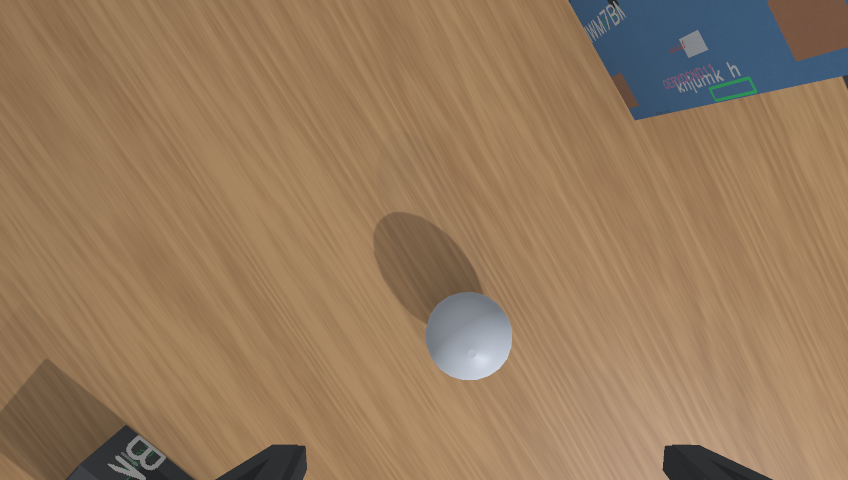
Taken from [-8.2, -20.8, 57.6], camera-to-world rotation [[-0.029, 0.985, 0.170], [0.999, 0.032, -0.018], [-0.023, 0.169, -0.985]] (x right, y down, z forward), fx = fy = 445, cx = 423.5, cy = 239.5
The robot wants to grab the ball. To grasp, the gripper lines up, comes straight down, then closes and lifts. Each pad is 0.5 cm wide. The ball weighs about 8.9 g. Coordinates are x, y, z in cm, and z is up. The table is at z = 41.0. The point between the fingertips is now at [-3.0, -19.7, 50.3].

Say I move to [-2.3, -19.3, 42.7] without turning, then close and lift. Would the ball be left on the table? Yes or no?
No

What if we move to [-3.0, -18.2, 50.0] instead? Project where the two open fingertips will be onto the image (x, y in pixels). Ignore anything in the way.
[393, 450] and [739, 450]

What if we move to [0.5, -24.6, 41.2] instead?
[251, 384] and [411, 384]

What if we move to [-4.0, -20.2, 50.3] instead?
[278, 409] and [640, 408]
